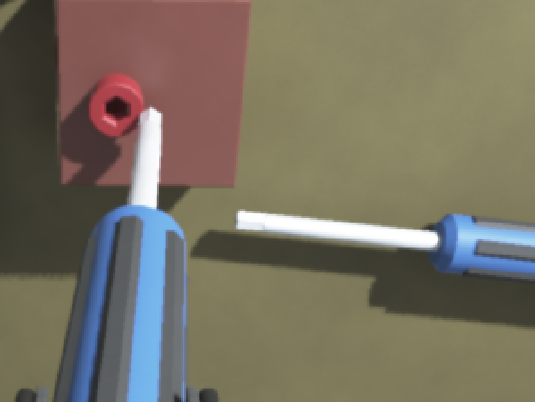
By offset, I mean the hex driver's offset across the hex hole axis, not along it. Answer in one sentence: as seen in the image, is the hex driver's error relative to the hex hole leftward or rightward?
Its error is rightward.

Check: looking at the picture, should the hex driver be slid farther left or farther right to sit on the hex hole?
Farther left

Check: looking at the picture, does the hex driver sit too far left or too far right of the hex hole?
Too far right

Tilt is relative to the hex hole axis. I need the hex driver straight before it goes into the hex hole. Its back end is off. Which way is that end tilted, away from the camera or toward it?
Away from the camera.

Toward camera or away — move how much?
3 mm toward the camera.

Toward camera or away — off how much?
3 mm away from the camera.

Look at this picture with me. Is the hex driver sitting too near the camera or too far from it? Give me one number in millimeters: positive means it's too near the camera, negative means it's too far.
-3 mm

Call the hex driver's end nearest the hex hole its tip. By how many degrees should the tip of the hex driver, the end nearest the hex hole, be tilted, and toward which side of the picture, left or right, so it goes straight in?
4° to the left
